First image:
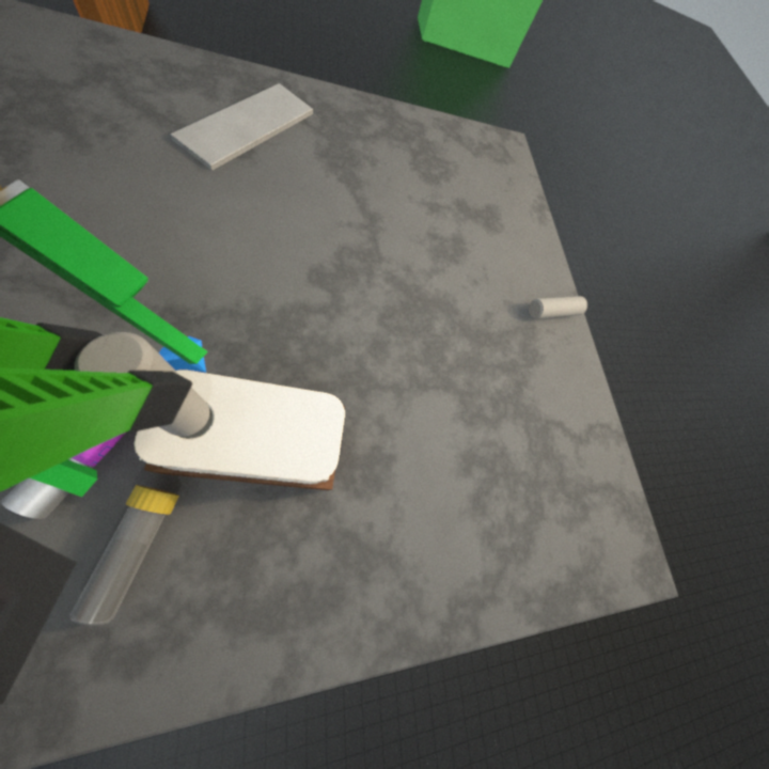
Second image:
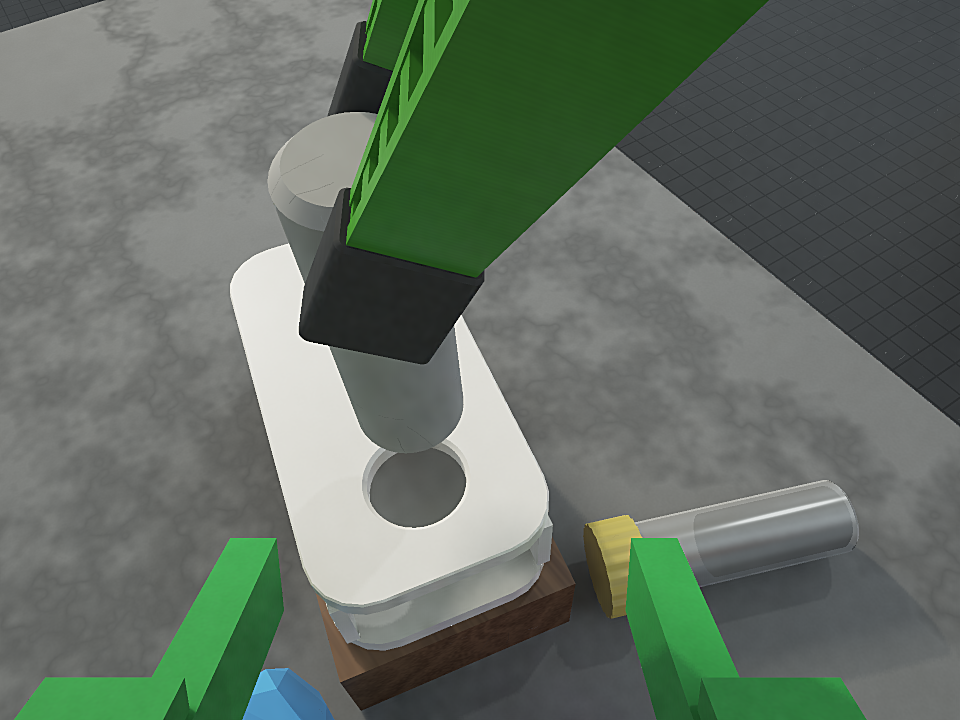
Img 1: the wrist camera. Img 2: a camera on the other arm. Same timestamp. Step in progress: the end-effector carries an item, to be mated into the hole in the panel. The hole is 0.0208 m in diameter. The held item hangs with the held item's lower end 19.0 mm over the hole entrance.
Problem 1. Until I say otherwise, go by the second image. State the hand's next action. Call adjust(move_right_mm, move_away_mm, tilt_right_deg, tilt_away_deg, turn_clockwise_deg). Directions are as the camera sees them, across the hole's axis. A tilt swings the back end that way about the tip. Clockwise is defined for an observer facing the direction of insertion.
adjust(-2.0, -4.5, 1, 4, 0)
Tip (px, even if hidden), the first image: (187, 416)
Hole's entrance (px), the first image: (190, 418)
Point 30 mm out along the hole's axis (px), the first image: (171, 403)
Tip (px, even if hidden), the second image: (411, 409)
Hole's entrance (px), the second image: (416, 479)
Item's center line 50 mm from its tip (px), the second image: (366, 231)
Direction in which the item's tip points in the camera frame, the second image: [0.04, 0.53, 0.84]
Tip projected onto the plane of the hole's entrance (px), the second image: (421, 458)
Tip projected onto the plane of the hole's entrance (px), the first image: (197, 424)
